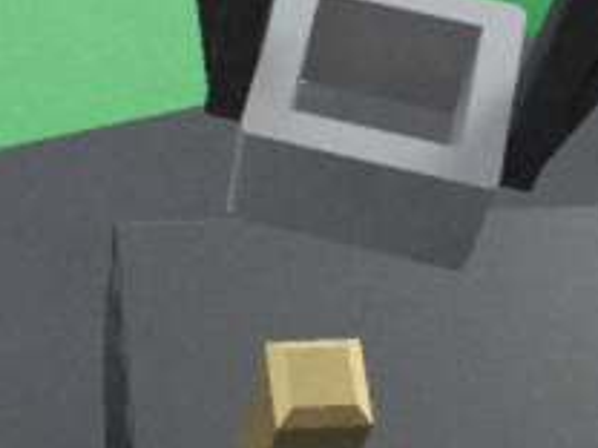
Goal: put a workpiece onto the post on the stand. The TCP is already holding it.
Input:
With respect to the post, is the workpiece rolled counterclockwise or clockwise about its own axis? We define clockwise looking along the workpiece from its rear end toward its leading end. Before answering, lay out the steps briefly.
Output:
Across its leading end, its midline runs from x=249, y=127 to x=481, y=181
Matched to the post, that would run from x=247, y=157 to x=479, y=151
So it's rolled about 19° clockwise
Answer: clockwise
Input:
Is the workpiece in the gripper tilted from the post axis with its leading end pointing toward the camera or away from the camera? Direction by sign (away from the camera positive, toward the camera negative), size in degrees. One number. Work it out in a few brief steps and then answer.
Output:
If it were straight, the workpiece would be seen about 36° from end-on
It's seen about 41° from end-on
Its rear end leans 41 - 36 = 5° away from the camera, so its leading end points toward the camera
Answer: -5
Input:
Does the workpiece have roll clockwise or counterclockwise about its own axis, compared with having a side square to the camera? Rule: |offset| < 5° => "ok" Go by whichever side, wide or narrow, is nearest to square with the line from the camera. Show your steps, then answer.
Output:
Across its leading end, its midline runs from x=249, y=127 to x=481, y=181
Square to the camera, that would run from x=249, y=124 to x=480, y=184
So it's rolled about 2° counterclockwise
Answer: ok
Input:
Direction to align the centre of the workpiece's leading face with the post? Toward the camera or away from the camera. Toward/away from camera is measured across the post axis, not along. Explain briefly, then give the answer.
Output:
Leading end at x=364, y=154, post at x=321, y=376
Gap along the axis ≈ 25.8 mm
Pushed straight on, it lands at x=329, y=267
Its miss has a component of 106.5 px away from the camera
Scale that way ≈ 6.74 px/mm
Offset = 106.5 / 6.74 = 15.8 mm
Answer: toward
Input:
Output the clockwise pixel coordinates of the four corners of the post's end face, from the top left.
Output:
x=284, y=349, x=348, y=346, x=357, y=404, x=292, y=407
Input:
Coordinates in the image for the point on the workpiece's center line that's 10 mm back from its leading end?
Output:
x=380, y=97
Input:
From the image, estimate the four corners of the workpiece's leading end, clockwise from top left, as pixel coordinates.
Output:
x=272, y=45, x=495, y=95, x=465, y=274, x=223, y=217
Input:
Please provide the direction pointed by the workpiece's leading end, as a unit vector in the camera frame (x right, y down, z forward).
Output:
[-0.06, 0.56, 0.82]
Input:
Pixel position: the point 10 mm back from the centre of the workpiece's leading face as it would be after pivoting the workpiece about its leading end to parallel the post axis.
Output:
x=380, y=103
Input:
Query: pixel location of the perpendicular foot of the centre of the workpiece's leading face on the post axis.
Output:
x=356, y=271
